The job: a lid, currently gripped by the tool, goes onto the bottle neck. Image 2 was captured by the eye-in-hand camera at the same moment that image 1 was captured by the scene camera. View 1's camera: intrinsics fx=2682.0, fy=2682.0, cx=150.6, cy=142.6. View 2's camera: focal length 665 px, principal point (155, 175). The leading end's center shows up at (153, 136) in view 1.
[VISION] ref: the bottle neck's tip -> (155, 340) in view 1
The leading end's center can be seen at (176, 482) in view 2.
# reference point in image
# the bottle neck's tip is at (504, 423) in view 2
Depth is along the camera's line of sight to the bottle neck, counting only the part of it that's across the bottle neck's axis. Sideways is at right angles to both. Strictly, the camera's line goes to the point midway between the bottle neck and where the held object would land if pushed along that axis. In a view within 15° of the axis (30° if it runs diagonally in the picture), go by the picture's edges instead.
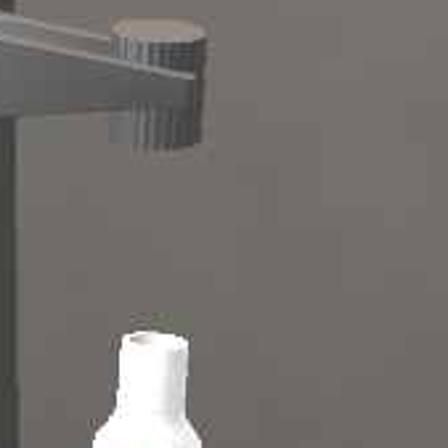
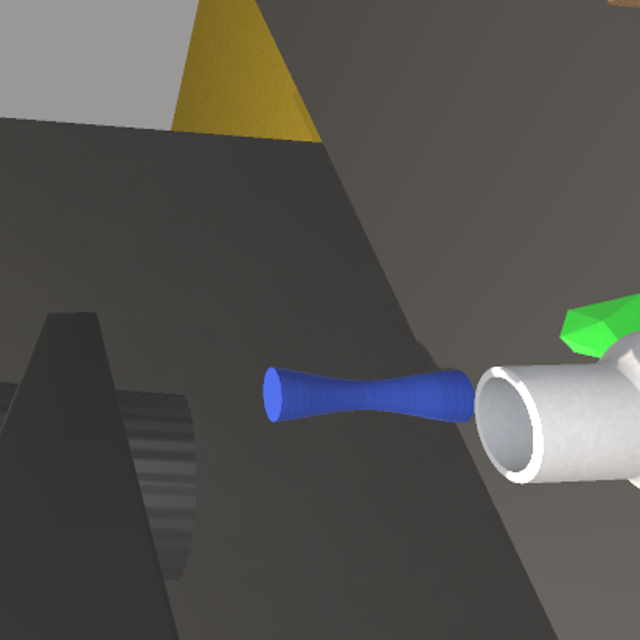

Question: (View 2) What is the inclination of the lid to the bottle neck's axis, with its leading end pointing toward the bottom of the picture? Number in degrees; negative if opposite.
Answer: 5

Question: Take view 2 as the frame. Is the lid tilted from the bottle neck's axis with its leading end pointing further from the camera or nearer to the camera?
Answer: Further
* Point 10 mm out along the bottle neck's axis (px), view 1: (158, 292)
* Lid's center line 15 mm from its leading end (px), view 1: (157, 65)
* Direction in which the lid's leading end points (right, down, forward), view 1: [-0.05, 0.96, 0.28]
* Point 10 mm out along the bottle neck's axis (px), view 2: (427, 426)
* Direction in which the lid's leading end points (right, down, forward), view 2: [0.98, 0.11, 0.14]
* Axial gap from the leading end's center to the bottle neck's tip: 41.5 mm
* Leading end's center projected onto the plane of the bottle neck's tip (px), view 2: (514, 468)
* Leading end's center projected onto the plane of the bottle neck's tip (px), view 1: (140, 334)
